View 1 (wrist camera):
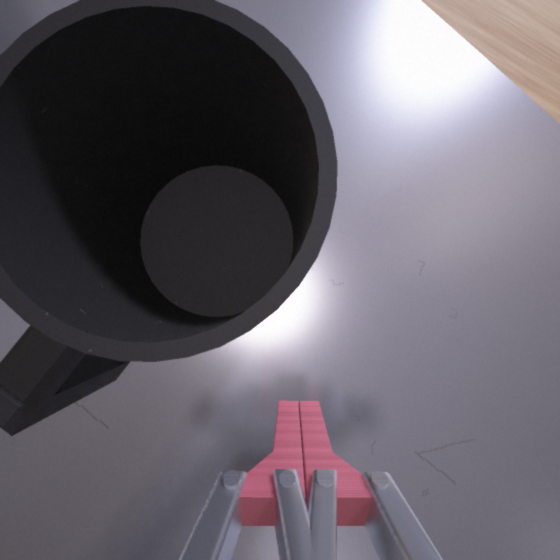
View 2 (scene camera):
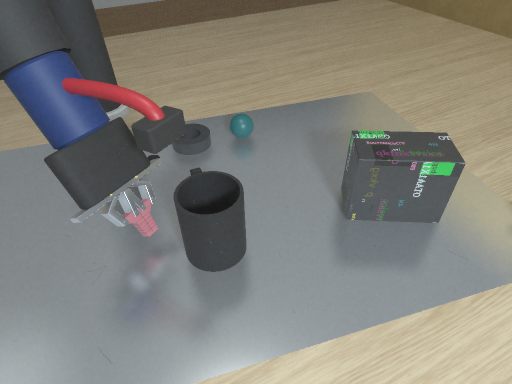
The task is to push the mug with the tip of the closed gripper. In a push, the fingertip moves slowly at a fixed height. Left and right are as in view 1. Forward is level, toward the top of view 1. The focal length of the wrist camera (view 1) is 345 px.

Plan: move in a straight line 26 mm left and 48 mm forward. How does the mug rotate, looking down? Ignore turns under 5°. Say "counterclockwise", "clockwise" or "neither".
neither

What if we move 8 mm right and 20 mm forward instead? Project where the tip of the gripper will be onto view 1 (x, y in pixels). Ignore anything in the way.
[319, 360]
